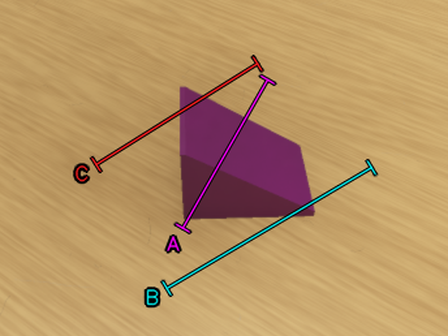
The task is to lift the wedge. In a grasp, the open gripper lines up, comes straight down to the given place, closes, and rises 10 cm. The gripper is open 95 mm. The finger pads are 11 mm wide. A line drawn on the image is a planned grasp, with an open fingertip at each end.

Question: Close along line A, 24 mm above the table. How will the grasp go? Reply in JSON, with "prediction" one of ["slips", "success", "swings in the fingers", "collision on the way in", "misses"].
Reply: {"prediction": "slips"}
